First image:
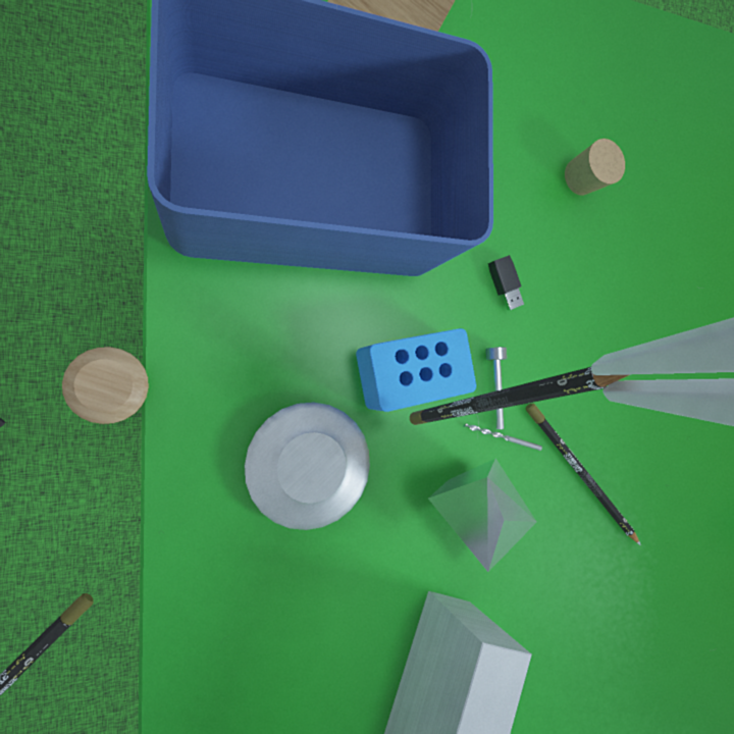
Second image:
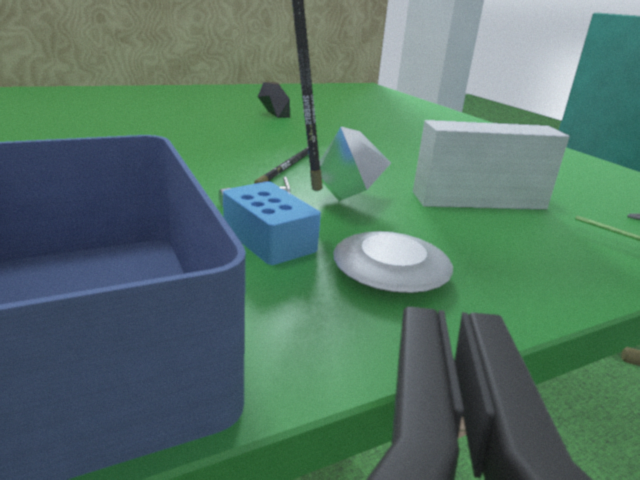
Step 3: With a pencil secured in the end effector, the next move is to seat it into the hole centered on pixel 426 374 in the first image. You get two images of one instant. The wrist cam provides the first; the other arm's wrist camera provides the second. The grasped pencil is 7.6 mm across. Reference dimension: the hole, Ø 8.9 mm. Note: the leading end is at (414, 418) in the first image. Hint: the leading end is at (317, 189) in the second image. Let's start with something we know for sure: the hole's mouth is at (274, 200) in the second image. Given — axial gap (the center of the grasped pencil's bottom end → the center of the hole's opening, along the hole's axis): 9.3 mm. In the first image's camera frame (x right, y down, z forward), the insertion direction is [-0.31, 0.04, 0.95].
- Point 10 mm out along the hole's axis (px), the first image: (433, 373)
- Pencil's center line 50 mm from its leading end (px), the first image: (461, 408)
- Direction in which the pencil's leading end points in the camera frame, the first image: [-0.35, 0.20, 0.92]
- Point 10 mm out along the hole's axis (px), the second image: (275, 186)
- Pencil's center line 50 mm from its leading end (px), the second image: (309, 115)
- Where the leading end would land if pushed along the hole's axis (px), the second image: (316, 202)
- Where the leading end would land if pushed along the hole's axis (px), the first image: (408, 417)
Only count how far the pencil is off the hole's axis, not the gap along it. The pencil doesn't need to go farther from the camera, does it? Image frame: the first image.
Yes, it does.
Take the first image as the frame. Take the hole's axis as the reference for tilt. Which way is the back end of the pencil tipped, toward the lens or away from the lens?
Away from the lens
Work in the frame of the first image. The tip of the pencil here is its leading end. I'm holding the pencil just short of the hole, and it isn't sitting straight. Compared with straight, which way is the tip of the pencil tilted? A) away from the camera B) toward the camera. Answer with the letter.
B
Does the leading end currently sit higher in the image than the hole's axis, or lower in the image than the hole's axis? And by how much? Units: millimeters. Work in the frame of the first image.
Lower, 26.0 mm
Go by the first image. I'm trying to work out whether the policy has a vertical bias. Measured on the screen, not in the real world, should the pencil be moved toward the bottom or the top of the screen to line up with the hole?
Top
